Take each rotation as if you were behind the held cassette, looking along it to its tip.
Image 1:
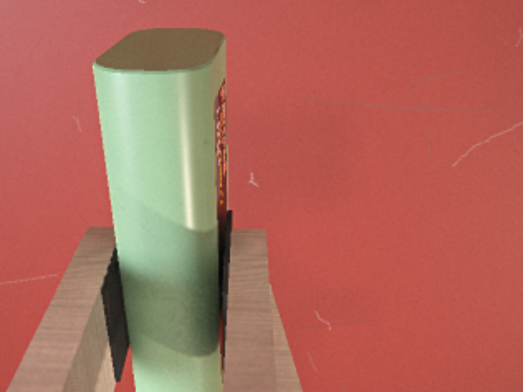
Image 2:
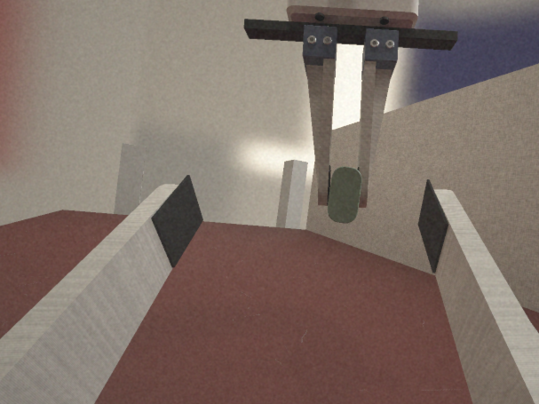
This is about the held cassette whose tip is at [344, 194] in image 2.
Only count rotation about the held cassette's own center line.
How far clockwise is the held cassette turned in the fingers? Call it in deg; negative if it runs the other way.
-4

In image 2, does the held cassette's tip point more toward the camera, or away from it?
toward
